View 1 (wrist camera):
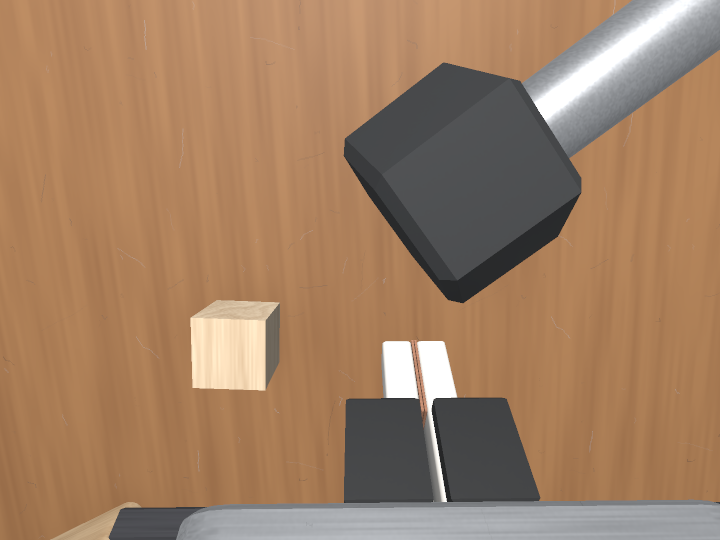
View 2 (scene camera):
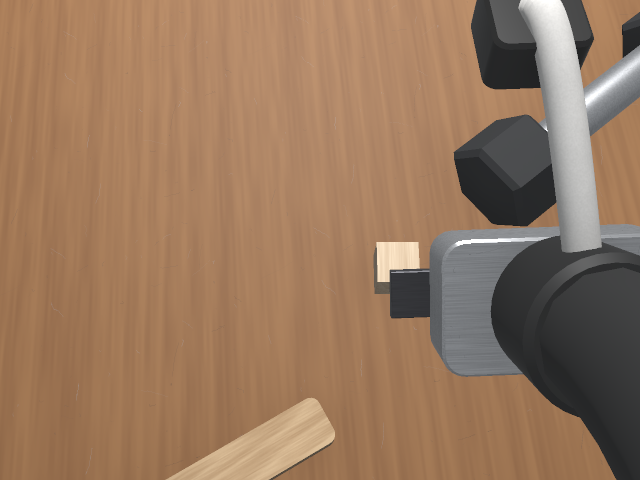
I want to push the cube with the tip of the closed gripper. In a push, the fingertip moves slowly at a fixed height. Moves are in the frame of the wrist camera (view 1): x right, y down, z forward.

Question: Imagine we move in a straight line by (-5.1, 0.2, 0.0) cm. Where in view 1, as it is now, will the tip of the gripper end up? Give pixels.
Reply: (256, 358)

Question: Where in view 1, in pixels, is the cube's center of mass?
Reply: (239, 342)

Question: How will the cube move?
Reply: It slides, and turns clockwise by about 35° (seen from above).
